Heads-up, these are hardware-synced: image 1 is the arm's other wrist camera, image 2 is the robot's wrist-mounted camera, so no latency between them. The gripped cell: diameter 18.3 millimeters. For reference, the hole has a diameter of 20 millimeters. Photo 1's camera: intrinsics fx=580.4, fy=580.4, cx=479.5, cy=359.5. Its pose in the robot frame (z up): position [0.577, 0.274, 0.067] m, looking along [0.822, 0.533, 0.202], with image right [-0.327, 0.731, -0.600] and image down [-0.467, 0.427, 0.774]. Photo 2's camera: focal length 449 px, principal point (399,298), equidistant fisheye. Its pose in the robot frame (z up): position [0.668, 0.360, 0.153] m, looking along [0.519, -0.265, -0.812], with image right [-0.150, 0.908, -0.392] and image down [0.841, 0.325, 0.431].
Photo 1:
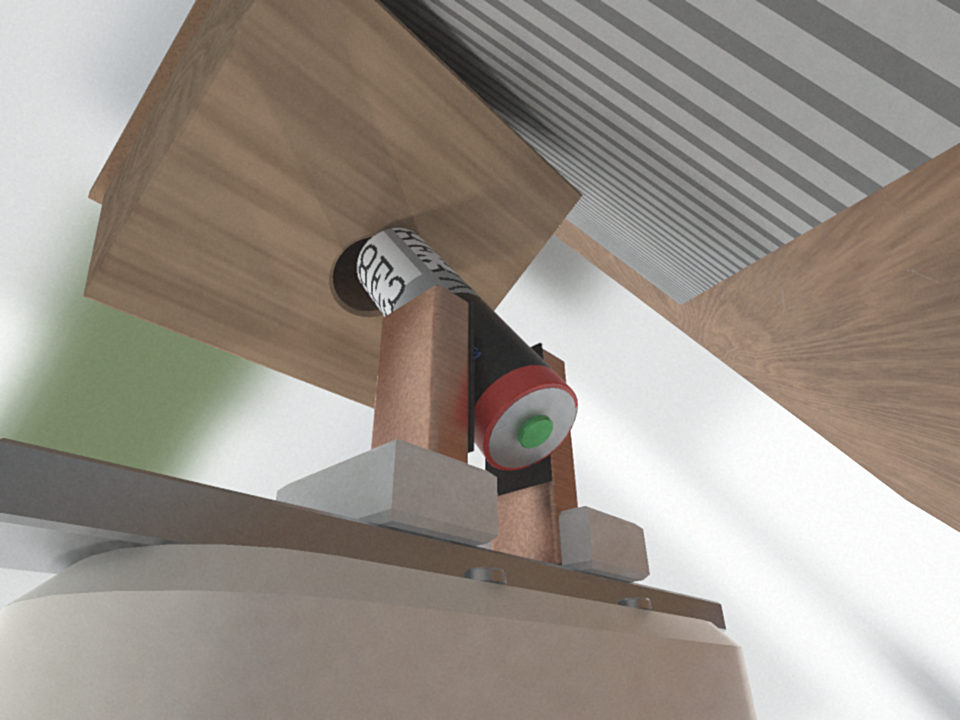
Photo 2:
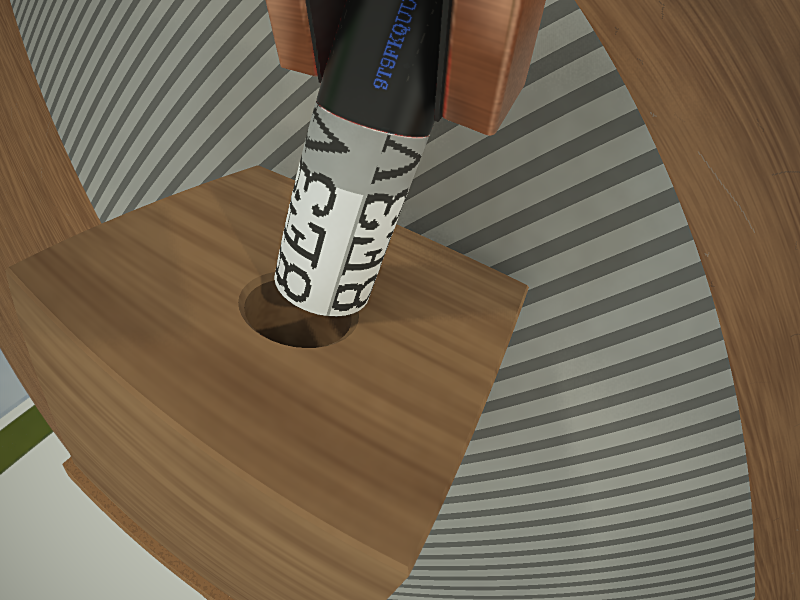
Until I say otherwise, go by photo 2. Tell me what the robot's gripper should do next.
Tilt the gripped cell's tail end 3° left, pivoting on its tip. Move the gripped cell 3.4 mm left and 4.8 mm closer to the camera. Then slide it straight in.
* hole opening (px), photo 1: (374,277)
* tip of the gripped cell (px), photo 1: (393,263)
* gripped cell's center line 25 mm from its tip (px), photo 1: (434,312)
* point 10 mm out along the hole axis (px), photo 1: (386,294)
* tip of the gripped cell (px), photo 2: (322,285)
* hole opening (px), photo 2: (299,305)
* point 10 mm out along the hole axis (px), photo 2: (307,259)
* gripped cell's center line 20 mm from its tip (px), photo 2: (349,190)
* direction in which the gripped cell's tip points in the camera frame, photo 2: [-0.32, 0.77, 0.56]
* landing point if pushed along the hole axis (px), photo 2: (320,294)
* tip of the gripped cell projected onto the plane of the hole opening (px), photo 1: (390,259)
